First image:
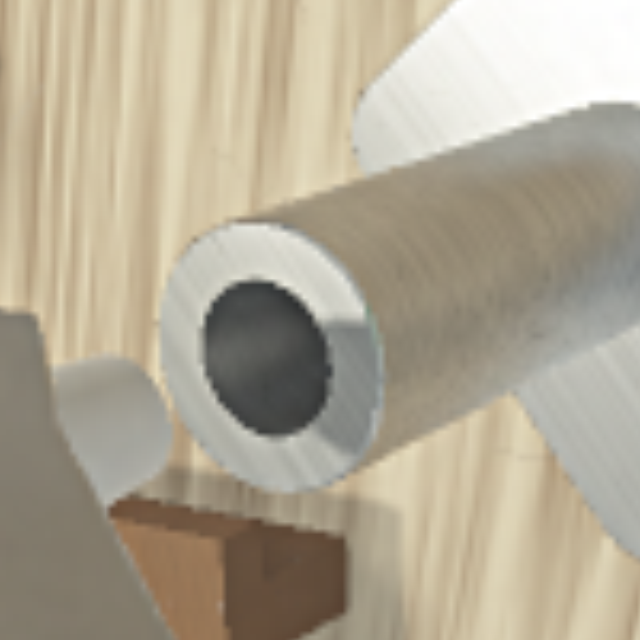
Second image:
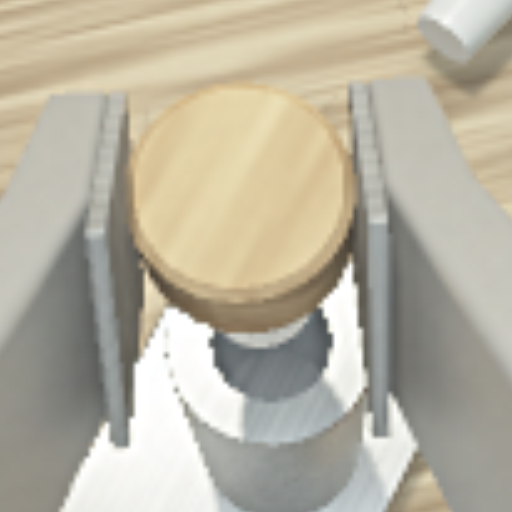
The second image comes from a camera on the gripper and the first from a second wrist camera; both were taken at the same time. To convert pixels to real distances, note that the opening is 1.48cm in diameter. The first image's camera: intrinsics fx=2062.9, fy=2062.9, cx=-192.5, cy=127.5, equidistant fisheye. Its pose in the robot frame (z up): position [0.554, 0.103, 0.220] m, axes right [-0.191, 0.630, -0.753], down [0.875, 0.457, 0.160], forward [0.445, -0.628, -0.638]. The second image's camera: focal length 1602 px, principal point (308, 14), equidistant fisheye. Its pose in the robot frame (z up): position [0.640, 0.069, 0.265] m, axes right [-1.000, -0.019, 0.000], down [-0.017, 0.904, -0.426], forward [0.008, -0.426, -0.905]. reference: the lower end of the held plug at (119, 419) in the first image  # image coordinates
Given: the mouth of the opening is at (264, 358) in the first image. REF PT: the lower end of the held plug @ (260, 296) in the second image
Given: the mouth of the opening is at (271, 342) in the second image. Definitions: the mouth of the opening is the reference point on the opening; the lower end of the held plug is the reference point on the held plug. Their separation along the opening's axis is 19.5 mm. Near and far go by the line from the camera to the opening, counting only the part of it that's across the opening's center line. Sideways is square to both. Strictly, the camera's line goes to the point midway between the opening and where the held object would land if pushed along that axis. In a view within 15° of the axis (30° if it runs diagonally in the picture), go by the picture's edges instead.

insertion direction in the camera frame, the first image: [0.75, -0.16, 0.64]
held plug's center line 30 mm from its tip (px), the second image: (243, 210)

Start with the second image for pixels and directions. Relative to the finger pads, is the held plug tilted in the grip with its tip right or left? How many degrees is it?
right, 1°
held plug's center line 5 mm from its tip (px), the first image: (79, 436)

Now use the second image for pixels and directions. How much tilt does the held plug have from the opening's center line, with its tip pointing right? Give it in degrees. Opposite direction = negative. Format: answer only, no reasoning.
+1
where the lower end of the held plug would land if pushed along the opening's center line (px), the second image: (265, 338)
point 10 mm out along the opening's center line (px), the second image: (269, 321)
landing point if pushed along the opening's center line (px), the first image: (259, 363)
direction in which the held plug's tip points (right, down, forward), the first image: [0.76, -0.18, 0.63]

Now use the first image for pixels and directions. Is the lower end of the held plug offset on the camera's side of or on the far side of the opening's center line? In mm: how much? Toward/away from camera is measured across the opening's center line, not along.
far side, 0.8 mm
